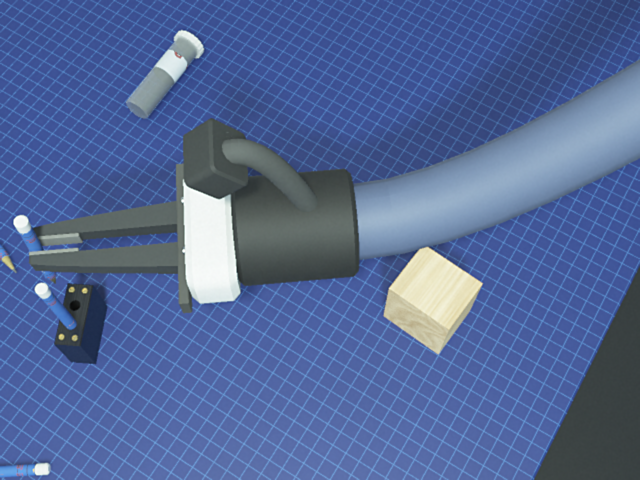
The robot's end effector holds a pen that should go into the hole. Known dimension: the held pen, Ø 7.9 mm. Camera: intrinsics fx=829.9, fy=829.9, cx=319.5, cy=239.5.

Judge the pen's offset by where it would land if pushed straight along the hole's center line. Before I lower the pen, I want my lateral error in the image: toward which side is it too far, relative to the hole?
The left.
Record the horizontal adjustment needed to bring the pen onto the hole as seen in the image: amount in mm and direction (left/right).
1.6 mm right
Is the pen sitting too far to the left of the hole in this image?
Yes
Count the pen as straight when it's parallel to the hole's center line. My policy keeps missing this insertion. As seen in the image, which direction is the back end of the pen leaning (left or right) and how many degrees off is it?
Right, 5 degrees
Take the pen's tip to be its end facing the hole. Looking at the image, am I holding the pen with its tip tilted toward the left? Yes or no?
Yes
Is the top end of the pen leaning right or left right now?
Right
